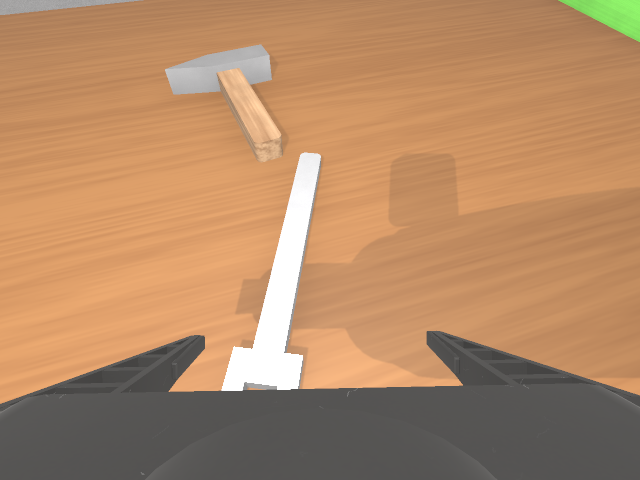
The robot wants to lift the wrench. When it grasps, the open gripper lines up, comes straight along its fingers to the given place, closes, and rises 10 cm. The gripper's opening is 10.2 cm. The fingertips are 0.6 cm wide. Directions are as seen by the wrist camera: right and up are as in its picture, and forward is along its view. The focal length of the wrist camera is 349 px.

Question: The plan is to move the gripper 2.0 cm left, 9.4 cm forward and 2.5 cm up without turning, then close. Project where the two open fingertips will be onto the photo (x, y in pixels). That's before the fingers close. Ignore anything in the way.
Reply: (220, 270) and (359, 268)

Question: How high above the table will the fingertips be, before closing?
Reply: 1.6 cm

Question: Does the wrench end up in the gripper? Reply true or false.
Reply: false

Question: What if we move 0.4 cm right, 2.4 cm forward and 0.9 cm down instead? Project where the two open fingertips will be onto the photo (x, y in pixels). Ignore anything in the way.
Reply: (228, 346) and (419, 342)

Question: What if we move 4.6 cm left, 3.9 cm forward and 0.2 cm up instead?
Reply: (146, 318) and (325, 315)
